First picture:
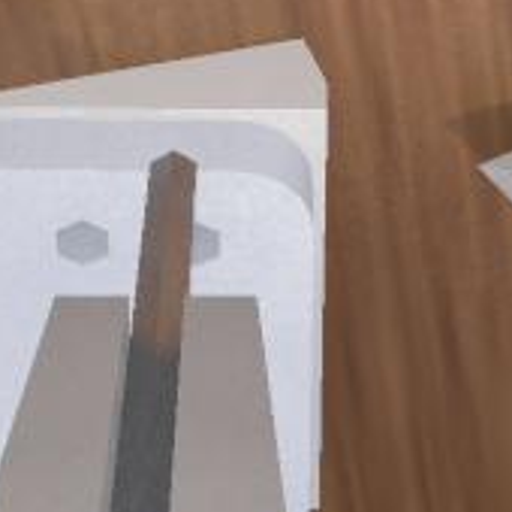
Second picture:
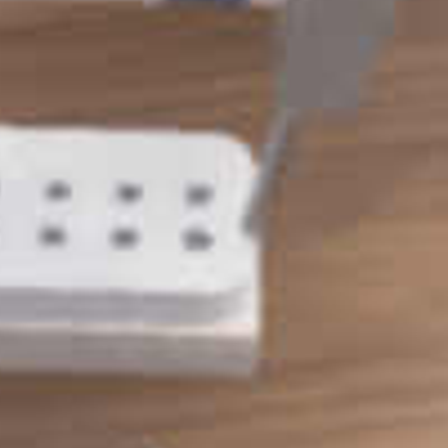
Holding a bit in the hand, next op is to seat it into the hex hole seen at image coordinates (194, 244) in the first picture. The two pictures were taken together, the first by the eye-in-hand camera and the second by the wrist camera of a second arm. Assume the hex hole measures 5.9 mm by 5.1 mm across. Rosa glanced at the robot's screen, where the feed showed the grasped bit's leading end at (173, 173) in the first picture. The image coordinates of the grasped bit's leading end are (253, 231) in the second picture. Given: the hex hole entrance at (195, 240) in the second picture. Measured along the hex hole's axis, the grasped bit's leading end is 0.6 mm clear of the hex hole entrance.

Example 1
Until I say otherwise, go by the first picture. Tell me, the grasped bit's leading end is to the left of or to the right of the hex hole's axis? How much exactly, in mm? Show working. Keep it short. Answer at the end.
Tip at (173, 173), hex hole at (194, 244)
Gap along the axis ≈ 0.6 mm
Pushed straight in, it lands at (174, 169)
Its miss has a component of 25.0 px to the left
Scale that way ≈ 10.31 px/mm
Offset = 25.0 / 10.31 = 2.4 mm
Answer: 2.4 mm left

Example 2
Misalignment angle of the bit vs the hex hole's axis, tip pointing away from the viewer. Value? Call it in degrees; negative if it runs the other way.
12

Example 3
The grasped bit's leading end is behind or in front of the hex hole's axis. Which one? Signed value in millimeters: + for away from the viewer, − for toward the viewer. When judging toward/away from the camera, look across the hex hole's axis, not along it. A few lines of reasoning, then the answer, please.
The first picture: tip at (173, 173), hex hole at (194, 244)
The second picture: tip at (253, 231), hex hole at (195, 240)
Let g be the gap along the axis, d the offset away from the first picture's camera, and s the offset to the right in the first picture
s ≈ -2.4 mm
In the first picture it looks -6.4 mm out along the axis: 0.66 g + 0.75 d + 0.01 s = -6.4
In the second picture it looks 9.2 mm across the axis (right is positive): -1.0 d - 0.09 s = 9.2
Solving: g = 0.5 mm, d = -9.0 mm
Answer: -9.0

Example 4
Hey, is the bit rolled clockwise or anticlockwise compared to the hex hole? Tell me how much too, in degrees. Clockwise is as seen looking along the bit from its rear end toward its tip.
0°
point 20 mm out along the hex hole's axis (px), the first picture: (184, 399)
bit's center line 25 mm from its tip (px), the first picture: (161, 314)
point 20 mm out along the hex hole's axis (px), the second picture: (197, 143)
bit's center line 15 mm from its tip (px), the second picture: (278, 162)
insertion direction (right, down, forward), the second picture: [-0.01, 0.68, 0.73]
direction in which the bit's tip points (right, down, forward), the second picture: [-0.22, 0.65, 0.73]
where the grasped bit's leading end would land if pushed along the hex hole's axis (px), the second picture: (253, 234)
